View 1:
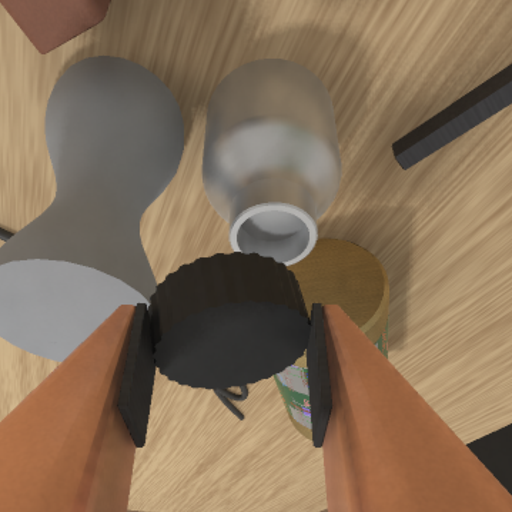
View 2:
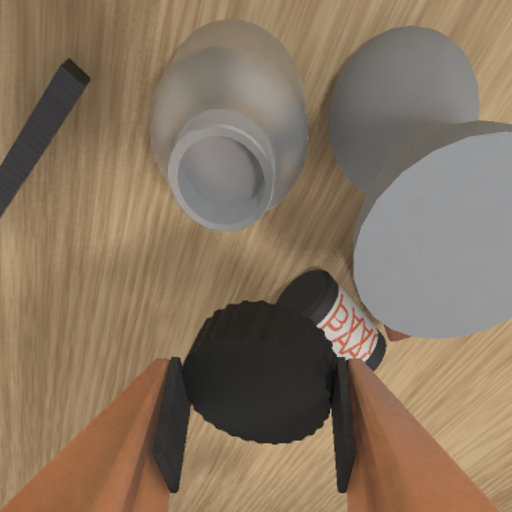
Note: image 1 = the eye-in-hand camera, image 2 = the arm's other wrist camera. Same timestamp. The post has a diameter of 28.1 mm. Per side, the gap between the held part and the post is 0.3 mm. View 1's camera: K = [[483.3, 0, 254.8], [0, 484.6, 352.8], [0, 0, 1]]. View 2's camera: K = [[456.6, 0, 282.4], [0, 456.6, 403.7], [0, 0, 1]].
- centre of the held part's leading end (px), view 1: (225, 305)
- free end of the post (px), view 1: (273, 238)
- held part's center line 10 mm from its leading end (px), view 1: (232, 341)
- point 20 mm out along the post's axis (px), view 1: (274, 288)
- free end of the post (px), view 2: (221, 183)
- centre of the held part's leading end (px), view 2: (266, 360)
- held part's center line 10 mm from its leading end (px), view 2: (257, 389)
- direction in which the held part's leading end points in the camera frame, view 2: [0.19, -0.73, 0.65]
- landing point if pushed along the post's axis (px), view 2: (269, 259)
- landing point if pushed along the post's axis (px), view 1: (230, 178)

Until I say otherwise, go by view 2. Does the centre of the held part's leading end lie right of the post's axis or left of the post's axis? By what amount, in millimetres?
right, 16 mm

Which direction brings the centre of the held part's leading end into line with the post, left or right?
left

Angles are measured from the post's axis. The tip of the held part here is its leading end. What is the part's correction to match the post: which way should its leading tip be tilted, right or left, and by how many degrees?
Left, 11 degrees

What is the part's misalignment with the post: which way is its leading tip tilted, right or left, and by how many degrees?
Right, 11 degrees

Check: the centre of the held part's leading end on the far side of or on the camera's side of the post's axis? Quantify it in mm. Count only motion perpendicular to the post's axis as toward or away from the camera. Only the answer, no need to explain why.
far side, 21 mm

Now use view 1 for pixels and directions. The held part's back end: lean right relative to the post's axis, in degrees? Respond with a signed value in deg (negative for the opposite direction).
11

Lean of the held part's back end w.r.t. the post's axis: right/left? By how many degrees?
right, 11°
